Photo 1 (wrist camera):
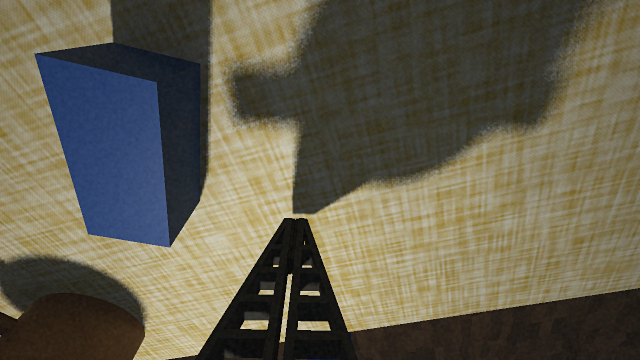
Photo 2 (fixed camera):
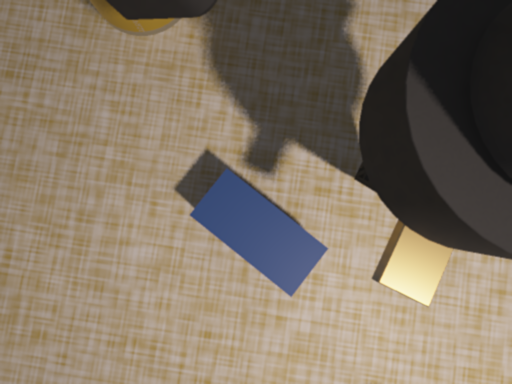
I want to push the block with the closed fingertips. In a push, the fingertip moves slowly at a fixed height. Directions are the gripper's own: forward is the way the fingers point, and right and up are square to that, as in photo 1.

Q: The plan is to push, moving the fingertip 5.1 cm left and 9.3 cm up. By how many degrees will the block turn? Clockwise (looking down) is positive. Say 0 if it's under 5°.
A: -26

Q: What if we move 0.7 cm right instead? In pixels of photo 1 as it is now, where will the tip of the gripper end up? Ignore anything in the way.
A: (308, 225)

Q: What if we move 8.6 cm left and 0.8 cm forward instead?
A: (149, 212)

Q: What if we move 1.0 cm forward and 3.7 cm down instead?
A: (298, 258)

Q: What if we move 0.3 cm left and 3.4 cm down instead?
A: (292, 266)

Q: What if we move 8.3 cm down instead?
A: (299, 312)
